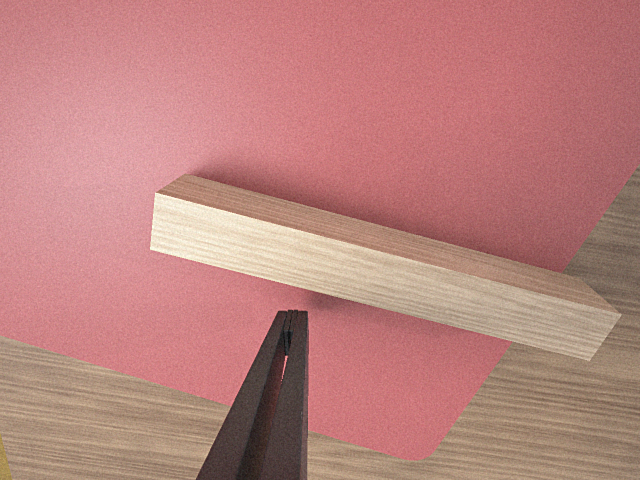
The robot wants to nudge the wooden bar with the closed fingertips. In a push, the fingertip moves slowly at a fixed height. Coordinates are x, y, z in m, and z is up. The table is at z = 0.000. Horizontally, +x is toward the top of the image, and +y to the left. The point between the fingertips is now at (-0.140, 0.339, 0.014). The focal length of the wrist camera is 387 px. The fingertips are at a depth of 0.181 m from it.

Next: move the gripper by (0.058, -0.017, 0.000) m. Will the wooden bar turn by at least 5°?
Yes

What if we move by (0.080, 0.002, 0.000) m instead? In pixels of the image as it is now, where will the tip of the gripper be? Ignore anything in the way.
(282, 148)

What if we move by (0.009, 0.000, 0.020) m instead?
(287, 331)

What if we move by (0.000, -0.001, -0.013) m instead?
(298, 306)

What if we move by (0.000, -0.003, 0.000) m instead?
(299, 321)

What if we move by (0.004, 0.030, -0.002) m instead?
(231, 310)

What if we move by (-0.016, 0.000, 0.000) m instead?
(295, 348)

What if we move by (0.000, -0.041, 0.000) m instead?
(382, 324)
